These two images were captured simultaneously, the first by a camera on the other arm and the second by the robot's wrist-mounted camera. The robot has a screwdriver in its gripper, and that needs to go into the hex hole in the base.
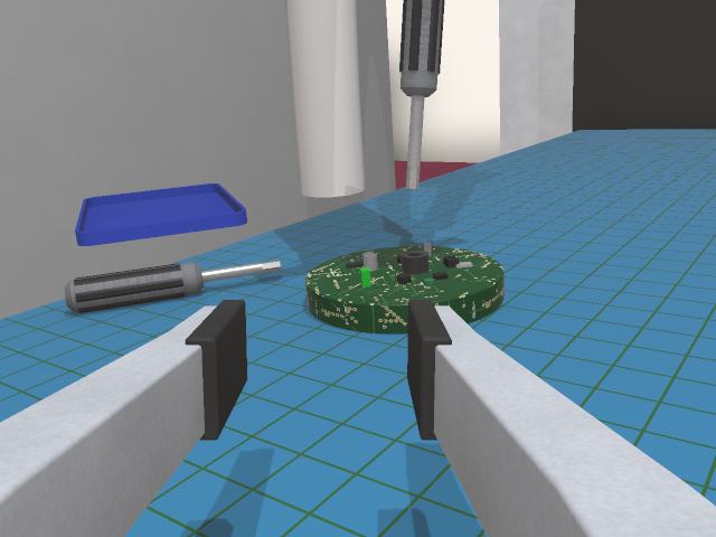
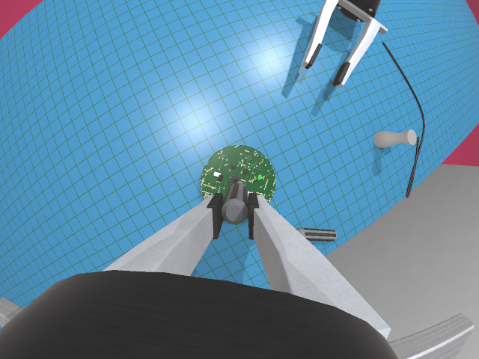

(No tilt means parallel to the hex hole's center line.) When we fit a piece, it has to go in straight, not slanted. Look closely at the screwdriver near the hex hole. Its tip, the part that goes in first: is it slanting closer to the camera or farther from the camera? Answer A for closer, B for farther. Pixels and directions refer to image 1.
A
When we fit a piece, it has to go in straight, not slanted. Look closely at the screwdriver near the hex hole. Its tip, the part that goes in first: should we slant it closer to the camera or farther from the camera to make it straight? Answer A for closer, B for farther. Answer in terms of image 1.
B
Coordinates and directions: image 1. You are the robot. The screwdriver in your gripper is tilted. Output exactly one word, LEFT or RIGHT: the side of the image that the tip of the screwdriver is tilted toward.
LEFT
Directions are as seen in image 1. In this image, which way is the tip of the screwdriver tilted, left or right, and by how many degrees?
Left, 6 degrees
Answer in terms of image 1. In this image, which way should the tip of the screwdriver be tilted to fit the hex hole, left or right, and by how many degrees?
Right, 6 degrees
